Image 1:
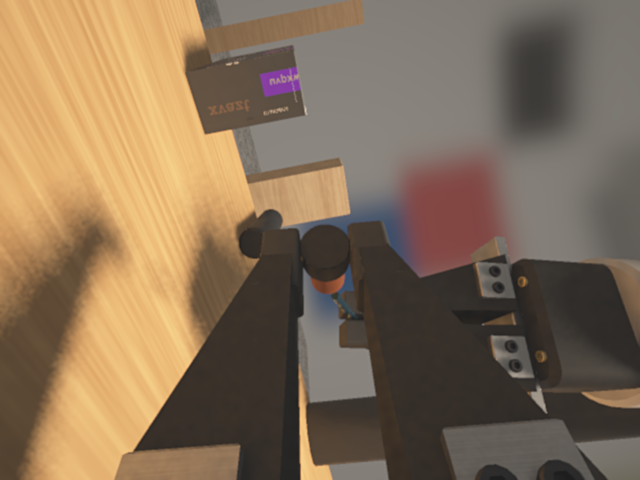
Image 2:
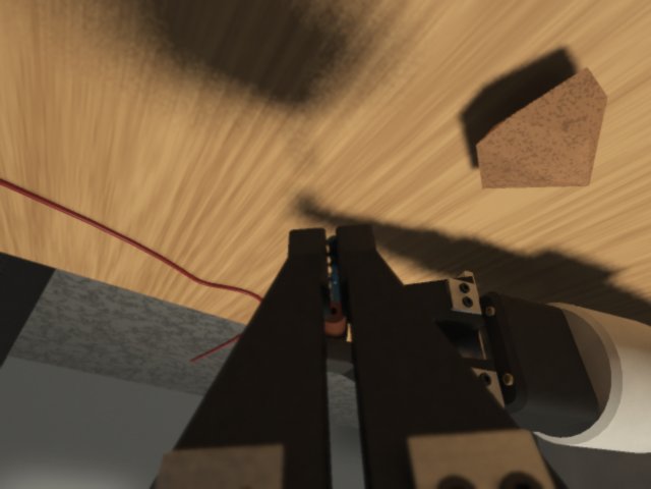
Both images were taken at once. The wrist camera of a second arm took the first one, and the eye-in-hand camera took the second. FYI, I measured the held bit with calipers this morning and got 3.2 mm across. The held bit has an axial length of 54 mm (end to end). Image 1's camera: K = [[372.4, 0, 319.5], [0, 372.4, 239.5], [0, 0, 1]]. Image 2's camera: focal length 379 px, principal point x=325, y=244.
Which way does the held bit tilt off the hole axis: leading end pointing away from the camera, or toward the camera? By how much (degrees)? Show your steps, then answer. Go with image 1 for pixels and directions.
Leading end at x=335, y=295
30 mm back along its center line: x=350, y=314
If it were straight, that would be at x=336, y=318
The difference has a component of 2.7 px away from the camera
At about 2.25 px/mm, that's 2.7 / 2.25 = 1.2 mm
Its rear end leans asin(1.2 / 30) = 2° that way, so its leading end points toward the camera
So: Toward, 2 degrees
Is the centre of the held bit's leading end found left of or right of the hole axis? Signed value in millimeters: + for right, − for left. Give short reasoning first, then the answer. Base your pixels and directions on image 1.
Leading end at x=335, y=295, hole at x=327, y=278
Gap along the axis ≈ 14.7 mm
Pushed straight in, it lands at x=334, y=280
Its miss has a component of 6.8 px right
Scale that way ≈ 3.01 px/mm
Offset = 6.8 / 3.01 = 2.3 mm
So: 2.3
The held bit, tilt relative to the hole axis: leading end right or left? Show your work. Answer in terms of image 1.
Leading end at x=335, y=295
30 mm back along its center line: x=350, y=314
If it were straight, that would be at x=336, y=318
The difference has a component of 14.7 px right
At about 2.29 px/mm, that's 14.7 / 2.29 = 6.4 mm
Its rear end leans asin(6.4 / 30) = 12° that way, so its leading end points left
So: Left
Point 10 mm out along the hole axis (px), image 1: x=328, y=288
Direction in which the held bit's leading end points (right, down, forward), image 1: [-0.26, -0.40, -0.88]
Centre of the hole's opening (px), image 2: x=332, y=311
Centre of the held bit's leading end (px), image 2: x=335, y=299
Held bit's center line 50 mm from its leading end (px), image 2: x=331, y=246
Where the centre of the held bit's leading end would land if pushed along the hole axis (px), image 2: x=335, y=316
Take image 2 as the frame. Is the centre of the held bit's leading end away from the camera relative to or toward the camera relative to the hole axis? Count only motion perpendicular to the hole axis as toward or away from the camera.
Toward
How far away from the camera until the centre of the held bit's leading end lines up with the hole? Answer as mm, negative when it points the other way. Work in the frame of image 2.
2.2
